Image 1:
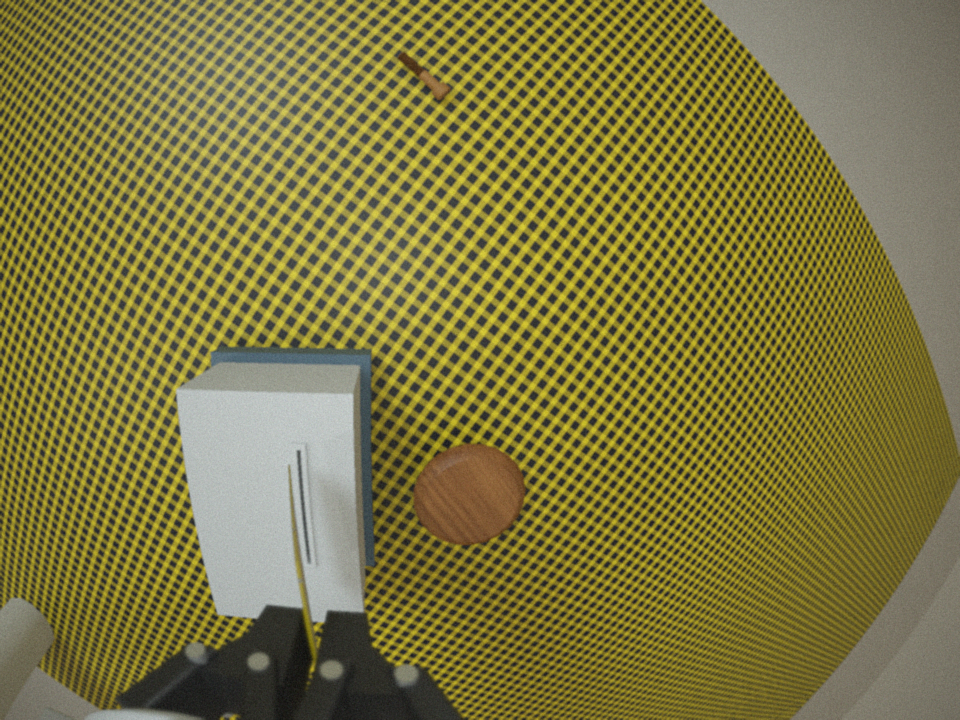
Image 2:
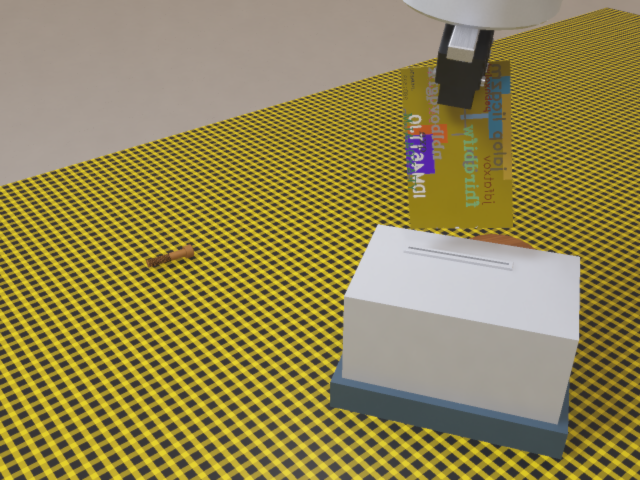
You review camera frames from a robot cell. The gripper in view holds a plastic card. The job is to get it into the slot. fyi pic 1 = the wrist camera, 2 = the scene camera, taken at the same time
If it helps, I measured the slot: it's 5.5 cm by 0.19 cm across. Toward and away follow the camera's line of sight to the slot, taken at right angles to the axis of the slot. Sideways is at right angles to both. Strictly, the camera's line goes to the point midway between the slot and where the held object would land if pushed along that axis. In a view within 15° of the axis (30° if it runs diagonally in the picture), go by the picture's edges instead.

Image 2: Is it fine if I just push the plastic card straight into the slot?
No. Tilt the plastic card's back end 8.9° right and 12.7° toward the camera, pivoting on its leading end. Twist it 2.1° clockwise, as seen from its back end. Then push it straight in.
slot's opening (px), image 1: (303, 510)
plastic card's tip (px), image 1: (297, 531)
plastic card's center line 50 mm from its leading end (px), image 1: (304, 593)
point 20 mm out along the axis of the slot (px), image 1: (296, 535)
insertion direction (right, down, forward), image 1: [-0.20, -0.19, 0.96]
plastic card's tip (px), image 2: (460, 228)
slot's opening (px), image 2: (457, 255)
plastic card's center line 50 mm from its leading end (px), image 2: (457, 135)
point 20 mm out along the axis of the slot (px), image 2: (461, 224)
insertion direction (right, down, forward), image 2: [0.00, 0.84, 0.54]
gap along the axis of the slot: 17.6 mm
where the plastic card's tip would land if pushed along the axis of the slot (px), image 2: (457, 255)
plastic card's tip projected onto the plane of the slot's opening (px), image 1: (303, 510)
